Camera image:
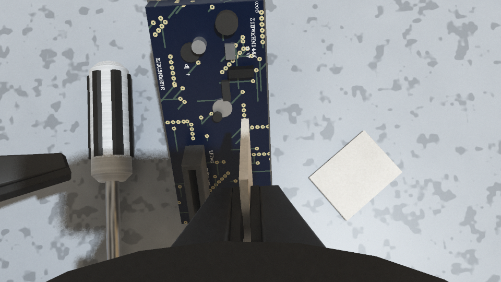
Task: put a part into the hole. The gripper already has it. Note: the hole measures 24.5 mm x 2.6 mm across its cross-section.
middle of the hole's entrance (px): [195, 198]
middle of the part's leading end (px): [247, 154]
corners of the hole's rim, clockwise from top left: [188, 170], [195, 170], [202, 224], [196, 225]
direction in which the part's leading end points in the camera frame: [0.00, -0.47, 0.88]
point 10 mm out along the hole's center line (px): [193, 216]
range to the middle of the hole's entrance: 16.9 cm
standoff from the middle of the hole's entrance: 17.3 mm
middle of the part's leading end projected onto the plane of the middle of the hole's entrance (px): [247, 127]

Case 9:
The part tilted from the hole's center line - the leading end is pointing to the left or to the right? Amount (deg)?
right, 1 degree

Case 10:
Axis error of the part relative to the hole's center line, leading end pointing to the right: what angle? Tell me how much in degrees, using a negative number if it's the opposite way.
1

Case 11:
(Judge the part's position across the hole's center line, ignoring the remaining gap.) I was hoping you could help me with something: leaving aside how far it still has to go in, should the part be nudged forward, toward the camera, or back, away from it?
back
